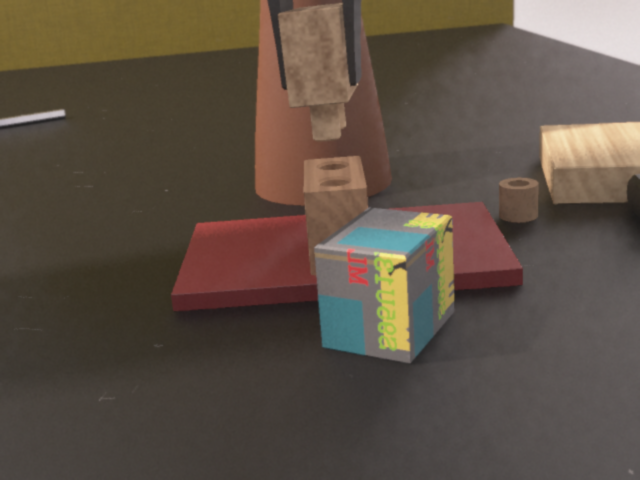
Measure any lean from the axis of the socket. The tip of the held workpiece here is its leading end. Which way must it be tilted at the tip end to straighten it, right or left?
left

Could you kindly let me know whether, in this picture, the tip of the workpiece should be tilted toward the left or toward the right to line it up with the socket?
The tip should be tilted toward the left.

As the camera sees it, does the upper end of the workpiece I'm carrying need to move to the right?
Yes

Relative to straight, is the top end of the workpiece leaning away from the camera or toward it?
It leans 4.1 degrees away from the camera.

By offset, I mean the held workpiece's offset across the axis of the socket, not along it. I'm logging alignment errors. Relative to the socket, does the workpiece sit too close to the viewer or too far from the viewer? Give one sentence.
It sits too close to the viewer.
